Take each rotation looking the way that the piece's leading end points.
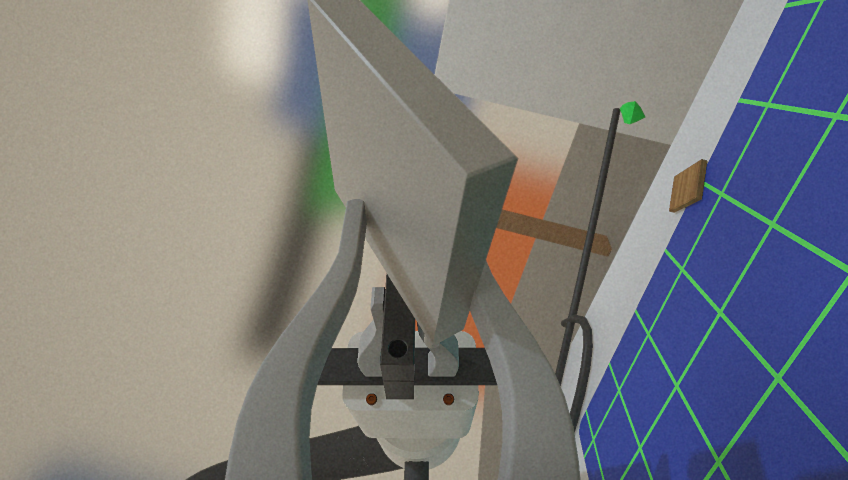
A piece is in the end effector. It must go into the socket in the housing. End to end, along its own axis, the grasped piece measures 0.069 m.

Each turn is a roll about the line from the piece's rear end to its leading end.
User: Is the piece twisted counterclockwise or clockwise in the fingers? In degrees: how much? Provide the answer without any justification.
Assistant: Counterclockwise, 31 degrees
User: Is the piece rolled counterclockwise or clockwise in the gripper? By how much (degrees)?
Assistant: Counterclockwise, 31 degrees
